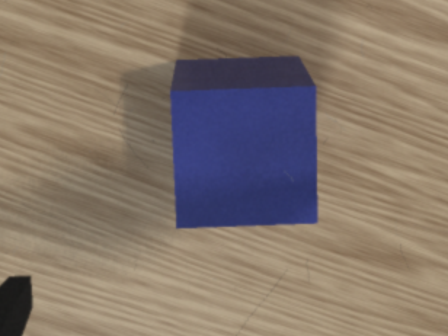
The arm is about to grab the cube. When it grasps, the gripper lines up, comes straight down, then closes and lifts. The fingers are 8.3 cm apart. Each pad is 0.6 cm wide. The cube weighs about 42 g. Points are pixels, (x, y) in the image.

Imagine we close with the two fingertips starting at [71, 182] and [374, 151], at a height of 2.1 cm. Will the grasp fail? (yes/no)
no
